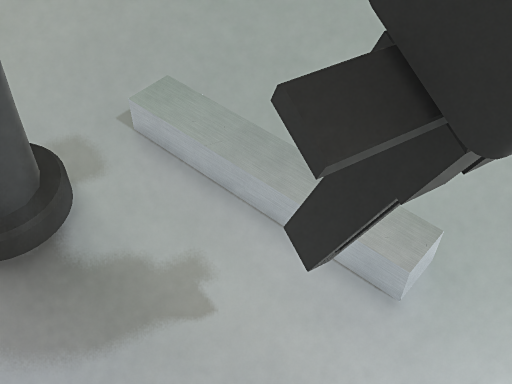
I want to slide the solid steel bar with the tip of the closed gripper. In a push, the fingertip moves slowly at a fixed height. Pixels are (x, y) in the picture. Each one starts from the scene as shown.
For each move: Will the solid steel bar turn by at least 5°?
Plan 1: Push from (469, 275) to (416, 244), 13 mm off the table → No
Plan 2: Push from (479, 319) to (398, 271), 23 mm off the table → No
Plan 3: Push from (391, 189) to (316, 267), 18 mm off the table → Yes
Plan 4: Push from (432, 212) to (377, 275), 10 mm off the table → Yes
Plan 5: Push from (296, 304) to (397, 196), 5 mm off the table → Yes
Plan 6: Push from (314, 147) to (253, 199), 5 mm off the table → Yes
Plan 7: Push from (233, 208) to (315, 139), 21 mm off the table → Yes
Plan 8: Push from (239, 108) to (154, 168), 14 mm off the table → Yes
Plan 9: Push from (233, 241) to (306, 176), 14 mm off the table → Yes
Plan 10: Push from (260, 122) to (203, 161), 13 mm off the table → Yes
